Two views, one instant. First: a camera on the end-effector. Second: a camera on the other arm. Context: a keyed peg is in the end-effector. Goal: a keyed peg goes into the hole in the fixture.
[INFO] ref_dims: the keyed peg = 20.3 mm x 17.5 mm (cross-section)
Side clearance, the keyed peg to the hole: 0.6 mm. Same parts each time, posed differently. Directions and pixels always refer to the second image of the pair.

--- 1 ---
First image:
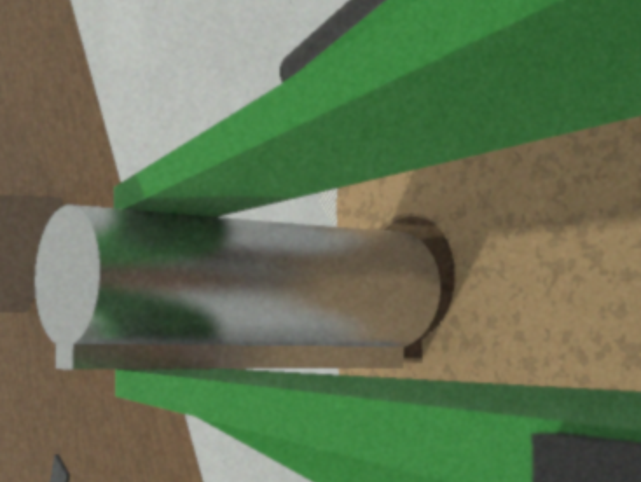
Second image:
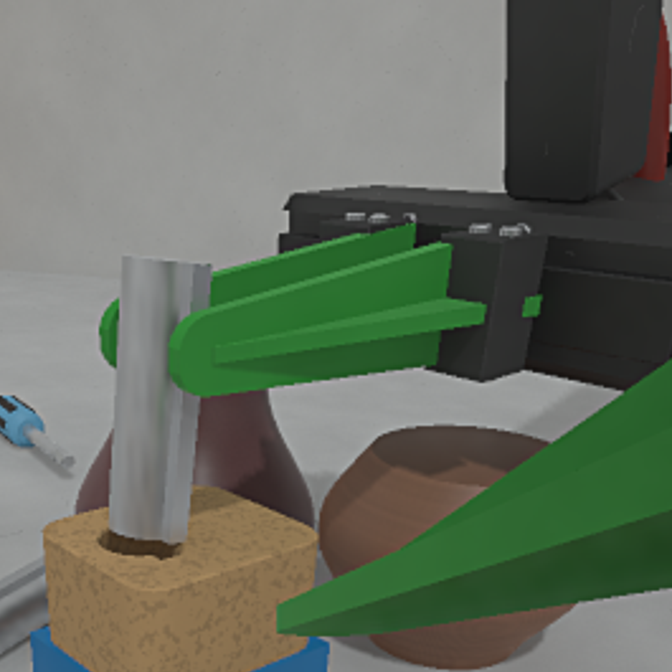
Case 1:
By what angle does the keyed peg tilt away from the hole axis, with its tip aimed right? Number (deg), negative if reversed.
-5
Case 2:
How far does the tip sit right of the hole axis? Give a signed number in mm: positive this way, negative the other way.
+1.6
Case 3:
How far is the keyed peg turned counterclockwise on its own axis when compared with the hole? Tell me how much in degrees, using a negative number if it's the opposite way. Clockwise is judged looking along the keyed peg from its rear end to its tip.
0
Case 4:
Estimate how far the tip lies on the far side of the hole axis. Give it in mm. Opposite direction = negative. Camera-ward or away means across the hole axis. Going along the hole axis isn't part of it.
-1.1
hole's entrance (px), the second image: [139, 538]
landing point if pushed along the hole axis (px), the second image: [146, 540]

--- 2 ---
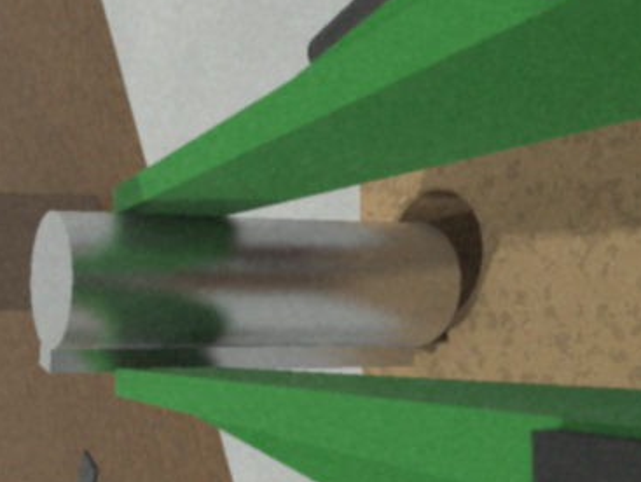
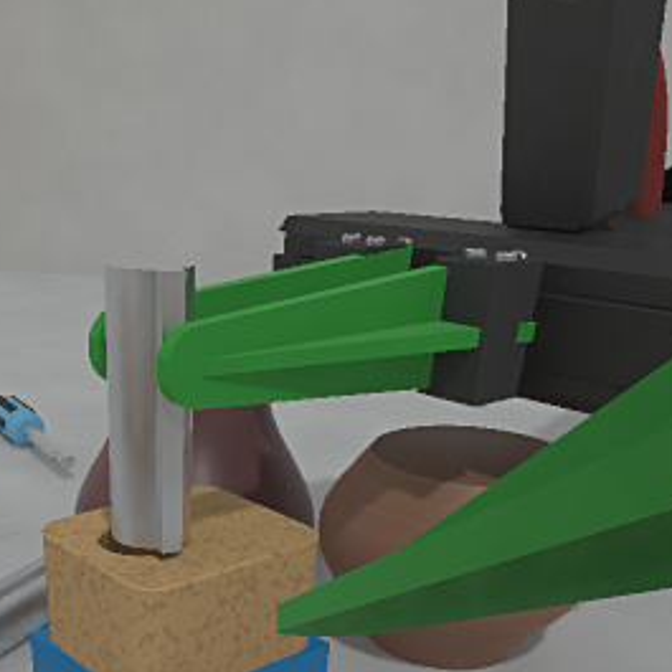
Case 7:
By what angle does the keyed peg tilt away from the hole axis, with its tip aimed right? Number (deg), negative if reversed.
0
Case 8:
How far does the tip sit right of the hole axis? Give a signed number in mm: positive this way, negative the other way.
+2.6
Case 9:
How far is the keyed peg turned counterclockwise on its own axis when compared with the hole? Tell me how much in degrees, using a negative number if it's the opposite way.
-14
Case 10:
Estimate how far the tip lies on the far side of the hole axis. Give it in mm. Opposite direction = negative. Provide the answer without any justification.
-3.4
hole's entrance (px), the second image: [139, 538]
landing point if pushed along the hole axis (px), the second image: [151, 544]

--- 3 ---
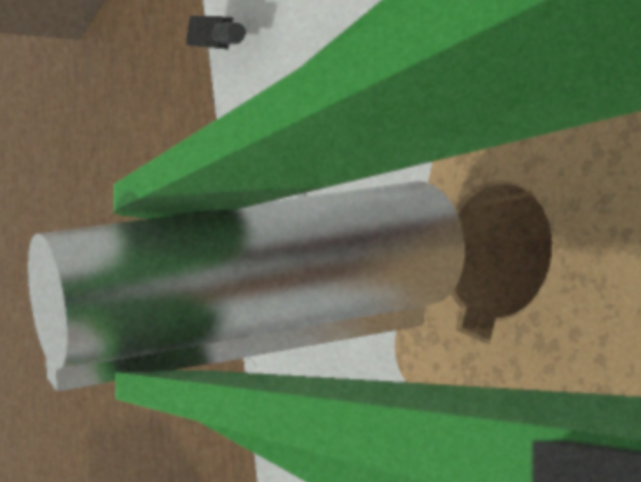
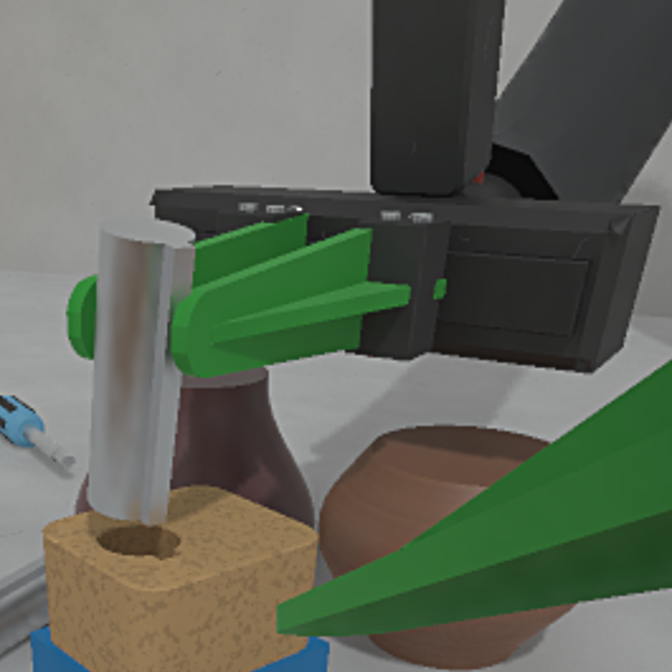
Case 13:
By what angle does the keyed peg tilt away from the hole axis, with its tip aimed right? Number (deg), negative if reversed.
-5
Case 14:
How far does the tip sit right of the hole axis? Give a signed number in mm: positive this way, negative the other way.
-2.7
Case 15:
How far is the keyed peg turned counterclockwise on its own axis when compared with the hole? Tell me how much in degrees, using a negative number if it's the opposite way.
-1
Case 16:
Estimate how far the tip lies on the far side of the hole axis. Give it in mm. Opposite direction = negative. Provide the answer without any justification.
-1.6
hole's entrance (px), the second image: [139, 538]
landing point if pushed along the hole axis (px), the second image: [128, 541]

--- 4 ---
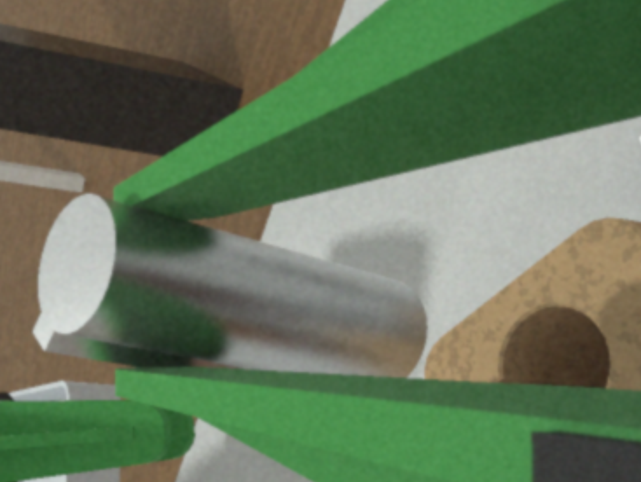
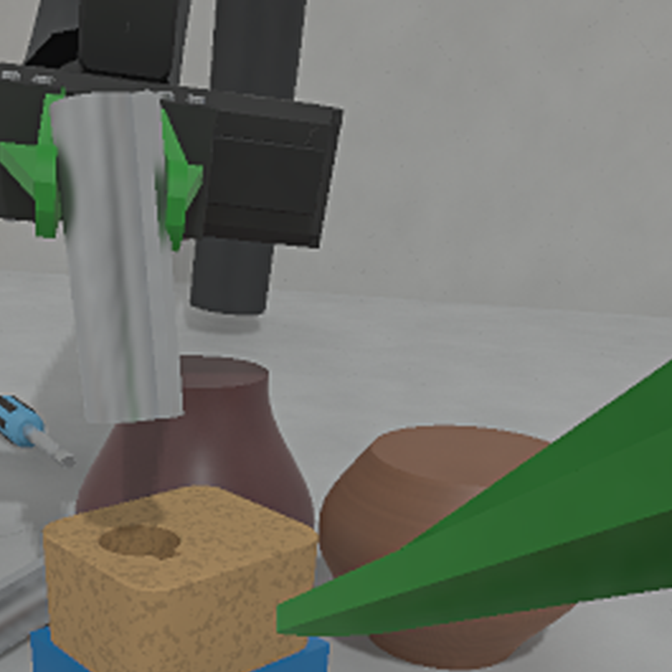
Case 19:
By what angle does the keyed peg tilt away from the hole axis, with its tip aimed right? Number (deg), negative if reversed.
+5
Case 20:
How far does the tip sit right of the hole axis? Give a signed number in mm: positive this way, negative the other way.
-2.0
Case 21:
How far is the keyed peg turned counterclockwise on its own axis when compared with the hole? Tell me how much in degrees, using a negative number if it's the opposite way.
+26
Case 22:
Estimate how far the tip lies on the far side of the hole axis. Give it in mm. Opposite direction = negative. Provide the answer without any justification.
-5.5
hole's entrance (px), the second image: [139, 538]
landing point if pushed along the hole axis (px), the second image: [131, 548]

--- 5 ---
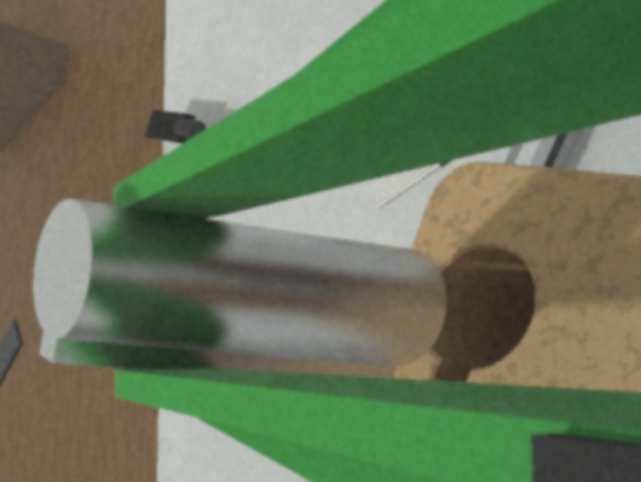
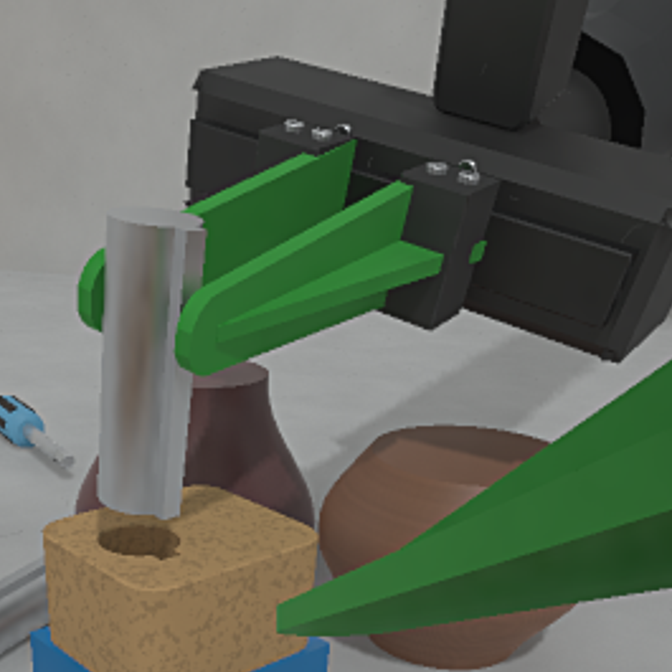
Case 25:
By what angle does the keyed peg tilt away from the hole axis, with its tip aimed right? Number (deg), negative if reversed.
-4
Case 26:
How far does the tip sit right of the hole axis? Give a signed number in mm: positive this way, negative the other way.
-0.3
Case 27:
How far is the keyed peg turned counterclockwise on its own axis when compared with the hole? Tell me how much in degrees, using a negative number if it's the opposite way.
+2
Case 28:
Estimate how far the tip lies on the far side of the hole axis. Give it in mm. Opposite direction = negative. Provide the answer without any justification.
-4.0
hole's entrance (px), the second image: [139, 538]
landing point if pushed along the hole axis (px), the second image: [138, 545]
